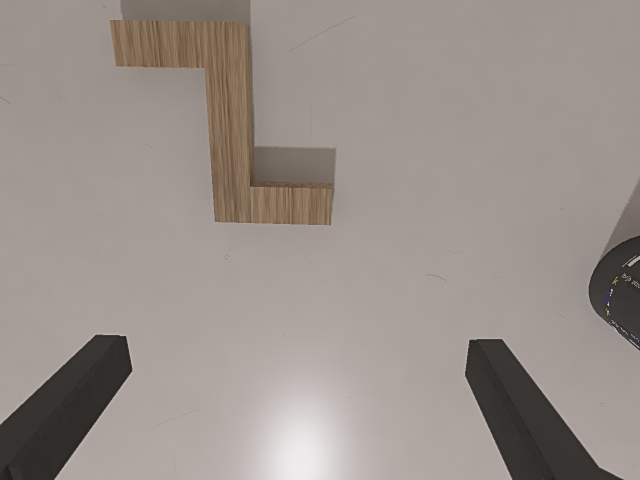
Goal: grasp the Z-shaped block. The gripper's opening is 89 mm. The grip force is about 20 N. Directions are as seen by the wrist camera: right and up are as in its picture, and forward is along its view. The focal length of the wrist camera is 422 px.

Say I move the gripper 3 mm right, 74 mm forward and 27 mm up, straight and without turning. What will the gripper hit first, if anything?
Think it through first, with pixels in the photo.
Path of the gripper's tip: (296, 355) to (311, 248)
Height above the table: 120 mm to 41 mm
Nothing is in the way.
Answer: Nothing

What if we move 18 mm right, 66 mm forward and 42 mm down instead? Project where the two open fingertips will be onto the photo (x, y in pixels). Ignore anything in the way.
(241, 410) and (453, 413)
